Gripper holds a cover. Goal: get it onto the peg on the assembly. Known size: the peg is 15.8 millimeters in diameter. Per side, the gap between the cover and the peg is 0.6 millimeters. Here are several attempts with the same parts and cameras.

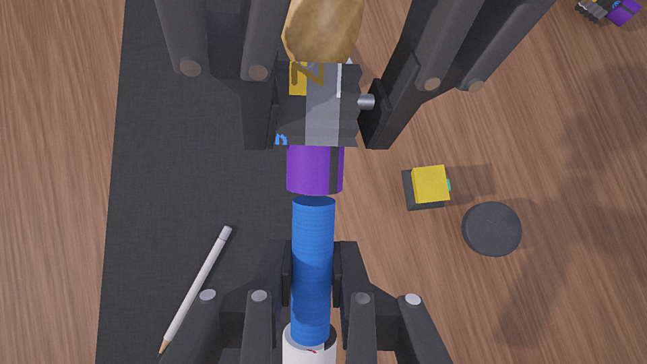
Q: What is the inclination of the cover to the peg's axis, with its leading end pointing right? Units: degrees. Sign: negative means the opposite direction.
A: 0
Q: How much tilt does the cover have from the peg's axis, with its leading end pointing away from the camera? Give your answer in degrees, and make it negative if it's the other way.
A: 0

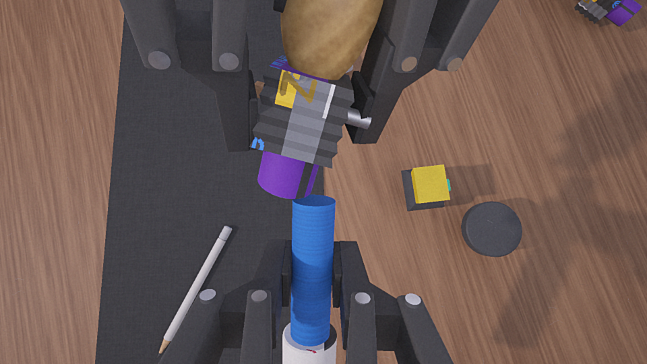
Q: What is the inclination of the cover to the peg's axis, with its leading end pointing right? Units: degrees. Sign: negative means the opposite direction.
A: -13
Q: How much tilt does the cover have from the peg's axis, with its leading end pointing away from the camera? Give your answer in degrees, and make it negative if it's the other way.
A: 16

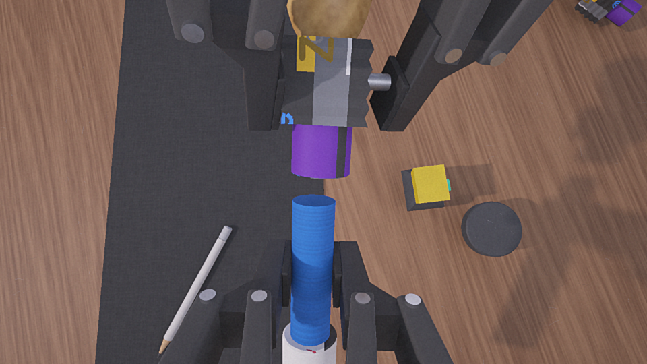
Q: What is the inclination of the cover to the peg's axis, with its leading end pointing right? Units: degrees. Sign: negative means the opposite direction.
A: -1
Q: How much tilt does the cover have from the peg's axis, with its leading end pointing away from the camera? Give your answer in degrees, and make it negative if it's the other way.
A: 1

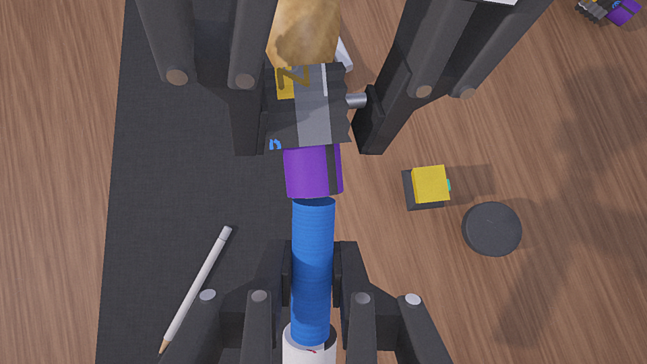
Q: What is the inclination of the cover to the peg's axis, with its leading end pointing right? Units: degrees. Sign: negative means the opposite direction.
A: 7
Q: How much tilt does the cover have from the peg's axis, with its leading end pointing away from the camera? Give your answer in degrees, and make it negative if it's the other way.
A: -6

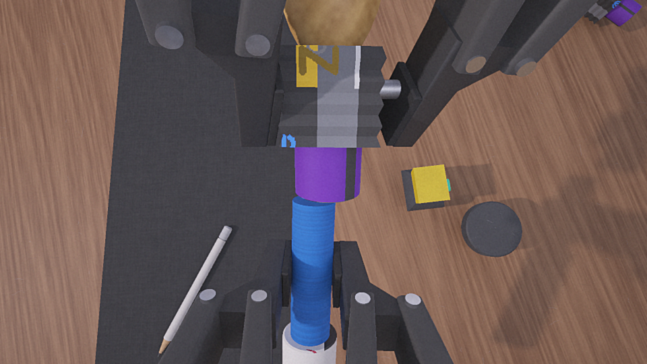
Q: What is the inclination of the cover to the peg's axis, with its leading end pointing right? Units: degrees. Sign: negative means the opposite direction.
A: 1
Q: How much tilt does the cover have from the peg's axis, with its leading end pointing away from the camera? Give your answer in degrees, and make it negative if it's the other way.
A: 6

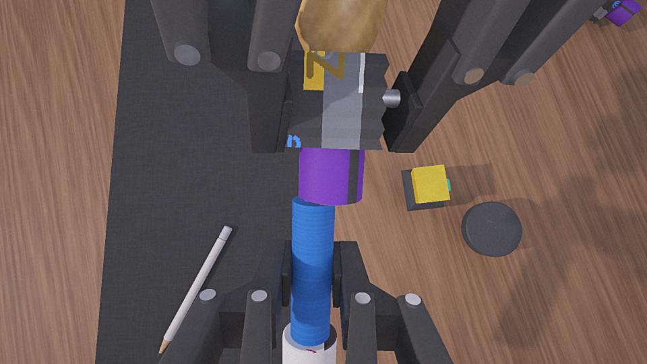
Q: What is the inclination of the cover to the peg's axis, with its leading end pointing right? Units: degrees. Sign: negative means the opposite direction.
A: 0
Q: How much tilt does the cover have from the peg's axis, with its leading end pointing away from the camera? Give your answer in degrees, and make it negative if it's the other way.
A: 0
